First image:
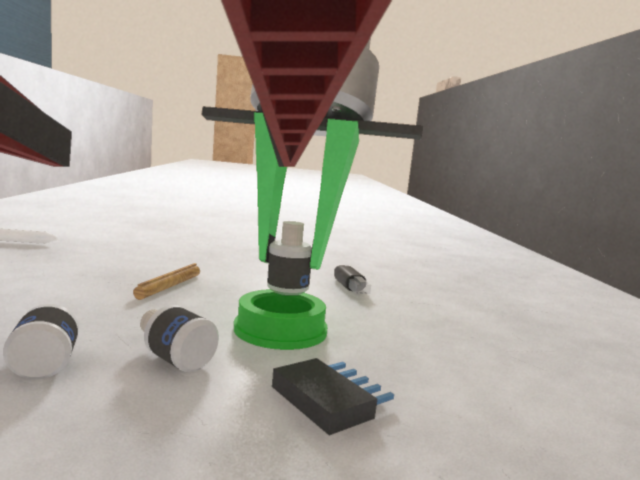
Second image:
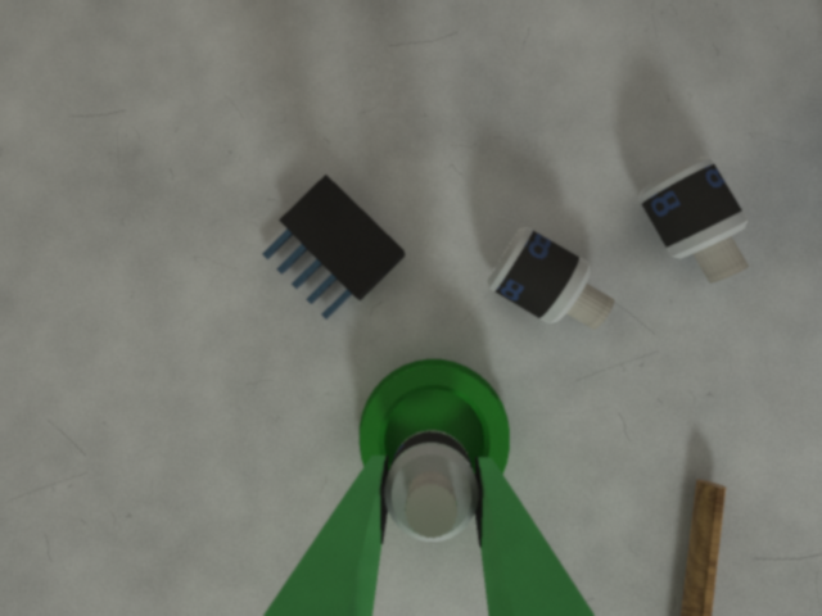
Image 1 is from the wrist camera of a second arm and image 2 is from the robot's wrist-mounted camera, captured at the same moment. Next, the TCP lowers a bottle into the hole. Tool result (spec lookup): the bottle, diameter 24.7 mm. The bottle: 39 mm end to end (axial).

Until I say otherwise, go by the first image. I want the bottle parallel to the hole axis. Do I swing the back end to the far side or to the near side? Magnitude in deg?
0°
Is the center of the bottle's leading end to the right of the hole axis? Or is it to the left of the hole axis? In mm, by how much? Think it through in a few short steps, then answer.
Leading end at (287, 289), hole at (282, 302)
Gap along the axis ≈ 5.4 mm
Pushed straight in, it lands at (287, 298)
Its miss has a component of 3.8 px right
Scale that way ≈ 1.74 px/mm
Offset = 3.8 / 1.74 = 2.2 mm
So: right, 2.2 mm
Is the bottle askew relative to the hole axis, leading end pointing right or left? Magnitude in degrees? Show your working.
Leading end at (287, 289)
30 mm back along its center line: (292, 239)
If it were straight, that would be at (292, 239)
The difference has a component of 0.0 px left
At about 1.76 px/mm, that's 0.0 / 1.76 = 0.0 mm
Its back end leans asin(0.0 / 30) = 0° that way
So: 0°
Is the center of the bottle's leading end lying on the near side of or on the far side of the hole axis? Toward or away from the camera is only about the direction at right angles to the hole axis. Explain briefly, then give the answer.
Leading end at (287, 289), hole at (282, 302)
Gap along the axis ≈ 5.4 mm
Pushed straight in, it lands at (287, 298)
Its miss has a component of 4.1 px to the far side
Scale that way ≈ 0.56 px/mm
Offset = 4.1 / 0.56 = 7.3 mm
So: far side
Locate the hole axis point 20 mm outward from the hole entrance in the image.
(285, 268)
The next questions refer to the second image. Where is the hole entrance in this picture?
(434, 441)
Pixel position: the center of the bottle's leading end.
(431, 469)
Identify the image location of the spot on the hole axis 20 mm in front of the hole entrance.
(434, 454)
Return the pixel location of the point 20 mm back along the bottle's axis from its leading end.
(431, 487)
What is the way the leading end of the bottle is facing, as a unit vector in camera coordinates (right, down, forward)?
[0.04, 0.09, 1.00]
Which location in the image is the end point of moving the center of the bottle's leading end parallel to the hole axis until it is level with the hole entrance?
(431, 465)
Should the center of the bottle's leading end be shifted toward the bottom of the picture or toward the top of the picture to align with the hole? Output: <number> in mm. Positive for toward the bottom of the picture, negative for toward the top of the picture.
-7.7
